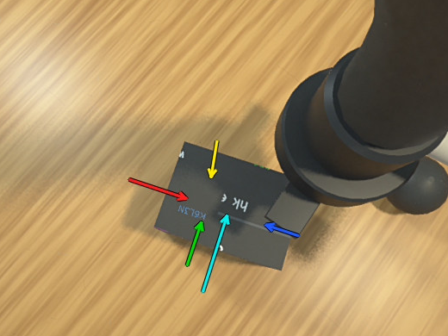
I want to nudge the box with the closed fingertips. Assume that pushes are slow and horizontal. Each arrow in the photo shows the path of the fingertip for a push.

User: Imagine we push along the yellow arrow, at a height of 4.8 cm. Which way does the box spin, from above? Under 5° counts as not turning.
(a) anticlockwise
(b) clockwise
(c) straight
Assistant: a
